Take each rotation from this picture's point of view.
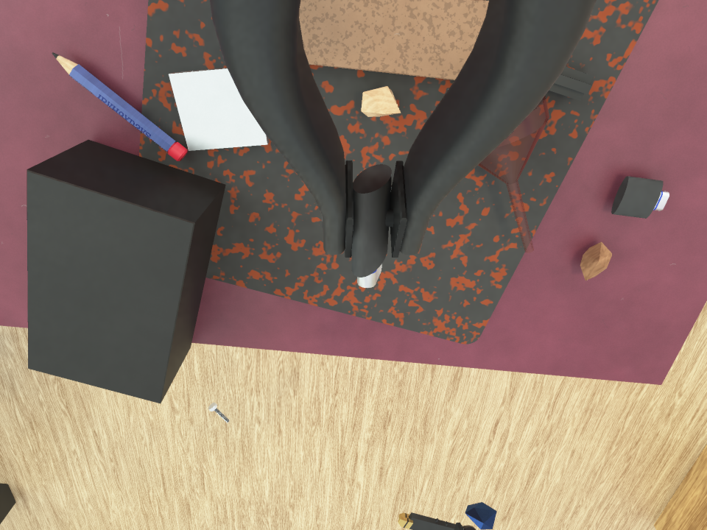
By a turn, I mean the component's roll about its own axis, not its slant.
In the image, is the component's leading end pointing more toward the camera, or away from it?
Away
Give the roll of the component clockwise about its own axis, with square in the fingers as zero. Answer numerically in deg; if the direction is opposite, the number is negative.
16.2
